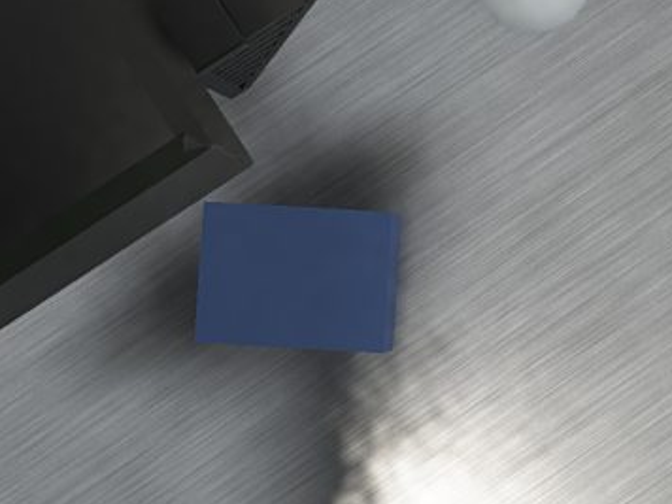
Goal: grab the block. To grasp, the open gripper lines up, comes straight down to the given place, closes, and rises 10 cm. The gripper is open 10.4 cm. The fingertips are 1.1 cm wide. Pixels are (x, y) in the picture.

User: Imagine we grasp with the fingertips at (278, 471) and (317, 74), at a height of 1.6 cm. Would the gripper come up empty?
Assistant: No.
